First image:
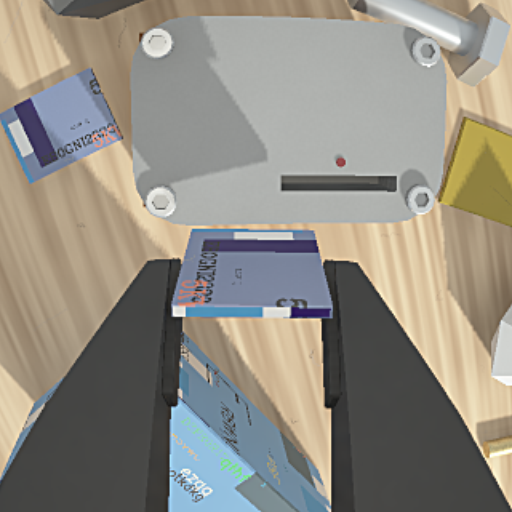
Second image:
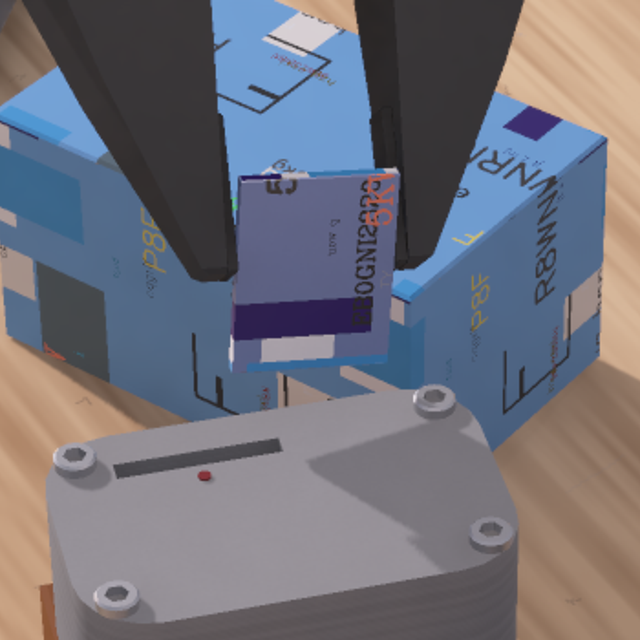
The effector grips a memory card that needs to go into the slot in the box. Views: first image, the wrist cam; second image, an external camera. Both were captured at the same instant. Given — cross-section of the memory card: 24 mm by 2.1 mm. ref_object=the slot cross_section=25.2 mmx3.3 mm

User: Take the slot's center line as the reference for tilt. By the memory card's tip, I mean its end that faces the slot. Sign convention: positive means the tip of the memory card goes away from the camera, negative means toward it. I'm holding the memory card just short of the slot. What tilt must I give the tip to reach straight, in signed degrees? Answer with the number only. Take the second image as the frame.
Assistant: 10
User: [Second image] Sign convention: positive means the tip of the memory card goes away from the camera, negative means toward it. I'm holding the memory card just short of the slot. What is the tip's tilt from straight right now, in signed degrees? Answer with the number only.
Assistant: -10
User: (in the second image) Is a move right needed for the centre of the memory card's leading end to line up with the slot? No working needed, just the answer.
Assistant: no
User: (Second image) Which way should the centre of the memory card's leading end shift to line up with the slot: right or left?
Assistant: left
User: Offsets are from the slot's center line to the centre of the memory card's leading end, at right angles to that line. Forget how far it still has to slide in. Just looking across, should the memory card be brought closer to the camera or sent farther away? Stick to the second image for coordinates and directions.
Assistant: closer
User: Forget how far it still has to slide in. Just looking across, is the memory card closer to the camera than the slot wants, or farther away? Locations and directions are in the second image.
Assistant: farther away
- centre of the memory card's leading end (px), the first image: (252,233)
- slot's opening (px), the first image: (340,183)
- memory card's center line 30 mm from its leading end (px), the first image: (252,305)
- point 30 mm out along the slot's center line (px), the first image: (385,207)
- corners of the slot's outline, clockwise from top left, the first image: (280,175), (397,176), (396,191), (280,191)
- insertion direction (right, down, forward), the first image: [-0.10, -0.33, 0.94]
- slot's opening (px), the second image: (198,458)
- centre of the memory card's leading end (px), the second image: (308,365)
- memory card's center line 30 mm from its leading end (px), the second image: (318,186)
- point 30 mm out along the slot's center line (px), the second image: (191,298)
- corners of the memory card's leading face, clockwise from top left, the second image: (228,367), (383,357), (387,363), (232,374)
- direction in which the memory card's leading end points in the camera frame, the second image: [-0.09, 0.87, 0.48]
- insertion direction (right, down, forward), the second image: [-0.04, 0.77, 0.63]
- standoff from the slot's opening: 6.8 mm
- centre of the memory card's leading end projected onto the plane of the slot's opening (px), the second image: (309,400)
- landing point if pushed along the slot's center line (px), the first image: (249,226)
